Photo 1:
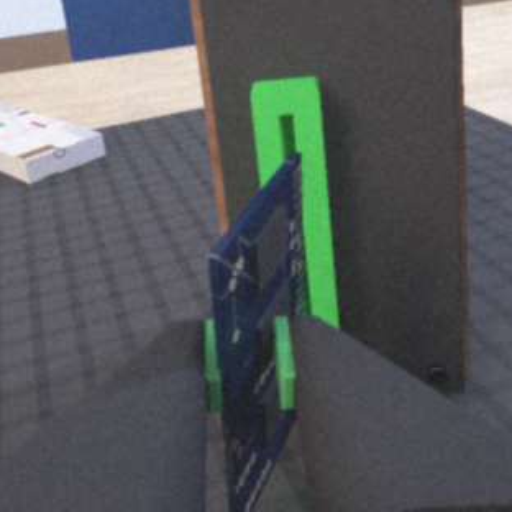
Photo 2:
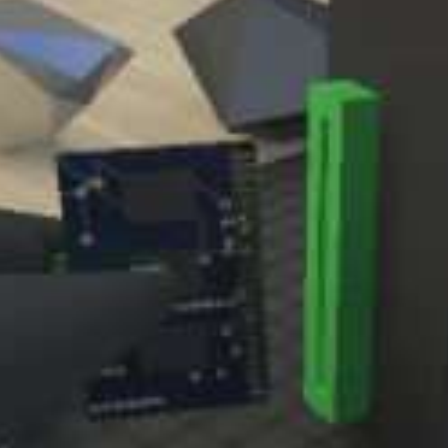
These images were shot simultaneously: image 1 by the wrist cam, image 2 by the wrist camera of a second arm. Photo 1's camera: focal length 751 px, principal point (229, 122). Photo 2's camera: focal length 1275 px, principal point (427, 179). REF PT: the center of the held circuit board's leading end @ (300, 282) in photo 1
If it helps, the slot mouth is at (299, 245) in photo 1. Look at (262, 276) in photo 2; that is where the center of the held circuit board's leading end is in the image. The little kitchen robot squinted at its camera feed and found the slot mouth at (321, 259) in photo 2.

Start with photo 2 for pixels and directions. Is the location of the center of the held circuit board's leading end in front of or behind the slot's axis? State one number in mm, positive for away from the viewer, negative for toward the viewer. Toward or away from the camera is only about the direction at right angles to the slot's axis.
+0.5
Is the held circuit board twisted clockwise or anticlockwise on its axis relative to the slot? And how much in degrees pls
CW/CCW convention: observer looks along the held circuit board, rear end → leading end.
Clockwise, 5°
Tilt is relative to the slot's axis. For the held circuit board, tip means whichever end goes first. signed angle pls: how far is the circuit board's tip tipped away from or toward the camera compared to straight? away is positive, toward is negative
-20°
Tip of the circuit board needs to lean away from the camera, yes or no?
Yes
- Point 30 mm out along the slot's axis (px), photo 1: (301, 342)
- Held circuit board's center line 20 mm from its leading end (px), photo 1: (255, 358)
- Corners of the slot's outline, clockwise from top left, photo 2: (321, 117), (327, 120), (322, 391), (316, 386)
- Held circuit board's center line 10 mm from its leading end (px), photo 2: (202, 282)
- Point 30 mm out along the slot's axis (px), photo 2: (153, 290)
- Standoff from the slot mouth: 11.0 mm
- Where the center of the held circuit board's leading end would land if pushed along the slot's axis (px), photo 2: (321, 265)
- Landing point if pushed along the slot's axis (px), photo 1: (300, 251)
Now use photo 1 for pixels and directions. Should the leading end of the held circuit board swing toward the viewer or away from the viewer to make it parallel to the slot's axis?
Away
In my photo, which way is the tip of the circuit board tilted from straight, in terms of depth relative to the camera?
Toward the camera
